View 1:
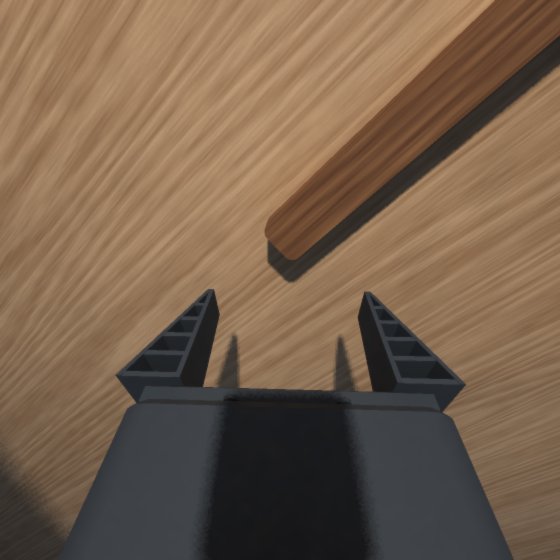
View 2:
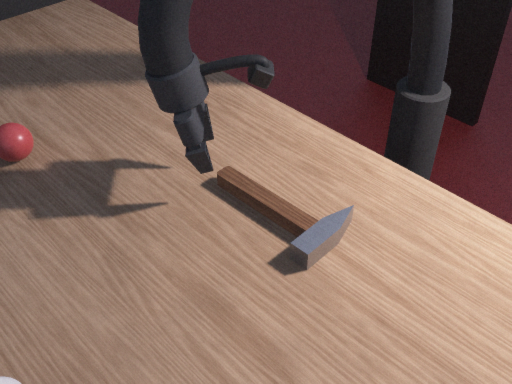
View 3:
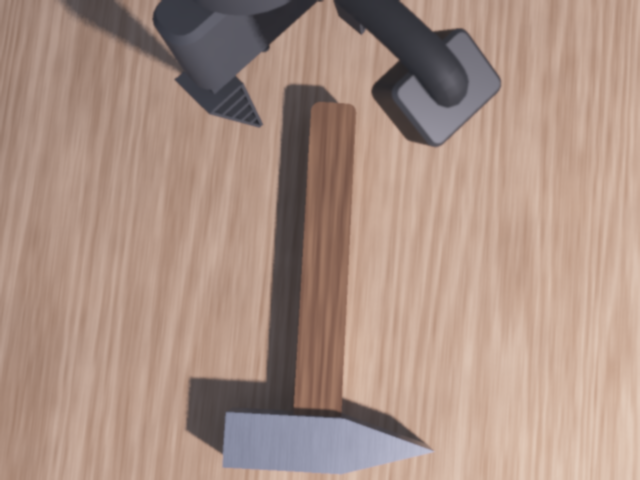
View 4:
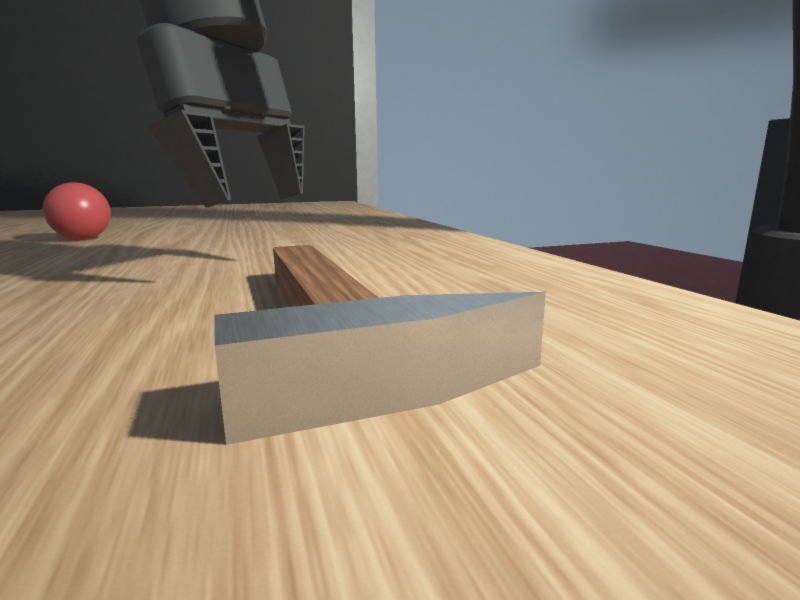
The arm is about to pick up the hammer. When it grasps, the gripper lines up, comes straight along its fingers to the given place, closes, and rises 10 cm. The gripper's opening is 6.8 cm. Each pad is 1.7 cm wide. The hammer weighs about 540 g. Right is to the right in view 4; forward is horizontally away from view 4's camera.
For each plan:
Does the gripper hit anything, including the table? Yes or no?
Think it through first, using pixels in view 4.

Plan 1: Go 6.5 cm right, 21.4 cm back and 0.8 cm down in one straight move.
Path of the gripper's tip: (258, 199) to (286, 304)
Height above the table: 5.0 cm to 4.2 cm
Nothing is in the way.
Answer: No
